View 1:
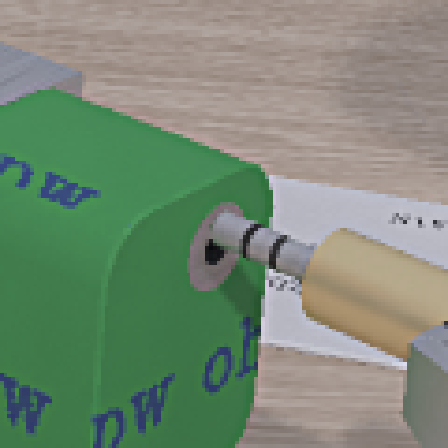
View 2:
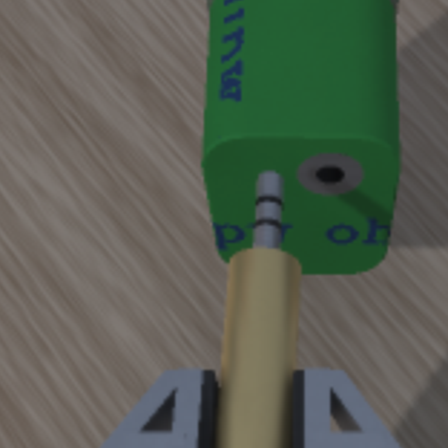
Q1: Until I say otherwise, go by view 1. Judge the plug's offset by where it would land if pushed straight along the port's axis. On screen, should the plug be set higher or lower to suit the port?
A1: lower
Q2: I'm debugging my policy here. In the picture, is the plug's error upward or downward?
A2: Upward
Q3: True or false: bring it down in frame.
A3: True
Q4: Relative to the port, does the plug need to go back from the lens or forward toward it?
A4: Back from the lens, 10.7 mm.
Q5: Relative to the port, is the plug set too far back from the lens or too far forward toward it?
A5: Too far forward toward the lens, 10.7 mm.
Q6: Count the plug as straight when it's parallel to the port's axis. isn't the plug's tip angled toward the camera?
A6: no
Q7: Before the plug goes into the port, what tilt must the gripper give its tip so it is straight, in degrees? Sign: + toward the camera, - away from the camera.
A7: +2°
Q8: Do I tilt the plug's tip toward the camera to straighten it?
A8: Yes.
